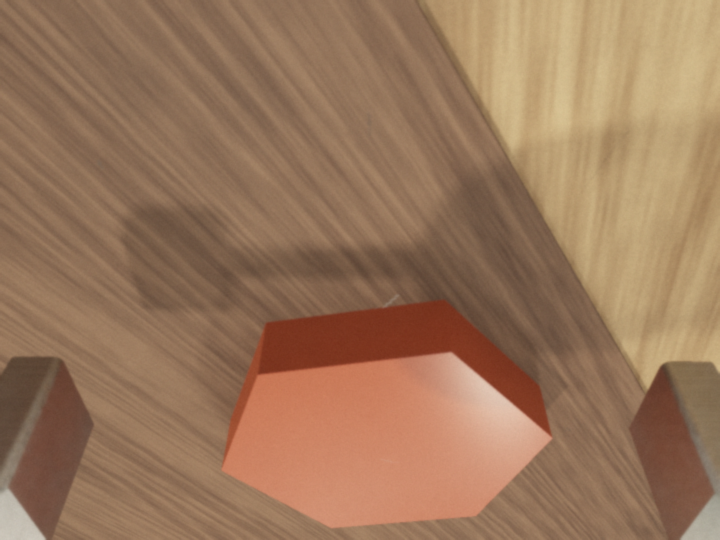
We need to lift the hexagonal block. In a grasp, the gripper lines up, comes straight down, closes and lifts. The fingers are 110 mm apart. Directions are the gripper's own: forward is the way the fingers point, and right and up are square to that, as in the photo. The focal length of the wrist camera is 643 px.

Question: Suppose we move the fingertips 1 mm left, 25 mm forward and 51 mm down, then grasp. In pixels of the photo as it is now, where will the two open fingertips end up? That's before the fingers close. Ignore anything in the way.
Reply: [160, 433] and [556, 436]

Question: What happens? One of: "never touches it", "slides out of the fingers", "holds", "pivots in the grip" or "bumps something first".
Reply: holds

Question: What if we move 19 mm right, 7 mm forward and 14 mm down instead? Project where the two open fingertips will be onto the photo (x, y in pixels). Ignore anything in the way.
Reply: [196, 407] and [701, 411]

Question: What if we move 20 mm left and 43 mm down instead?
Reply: [48, 501] and [505, 505]

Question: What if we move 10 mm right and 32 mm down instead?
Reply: [162, 480] and [642, 484]

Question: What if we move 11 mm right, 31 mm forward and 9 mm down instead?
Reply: [179, 312] and [638, 315]
